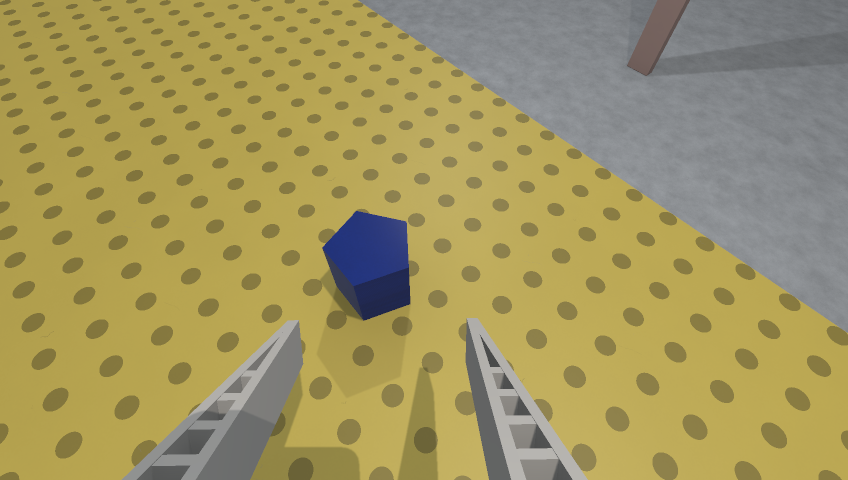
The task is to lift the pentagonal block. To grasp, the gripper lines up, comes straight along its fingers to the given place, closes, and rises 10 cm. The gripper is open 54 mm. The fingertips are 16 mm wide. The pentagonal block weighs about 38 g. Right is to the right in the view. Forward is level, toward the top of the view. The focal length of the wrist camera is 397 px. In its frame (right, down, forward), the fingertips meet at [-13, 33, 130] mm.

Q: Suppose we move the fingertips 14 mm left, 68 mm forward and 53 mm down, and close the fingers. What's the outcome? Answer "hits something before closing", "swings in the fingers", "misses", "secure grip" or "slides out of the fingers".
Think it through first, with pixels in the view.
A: Open fingertips: [321, 253] and [422, 252]
Their height above the table: 10 mm
Way in: clear.
The fingers overlap it by 44 mm from their tips.
Width at the pads: 38 mm
Once gripped, the pads press on it head-on.
Weight: about 38 g
Center of mass: [373, 266]
The pads can hold that.
Answer: secure grip

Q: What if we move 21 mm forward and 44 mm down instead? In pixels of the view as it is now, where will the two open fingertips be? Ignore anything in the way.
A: [333, 331] and [453, 329]

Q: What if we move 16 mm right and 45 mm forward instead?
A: [363, 230] and [501, 229]
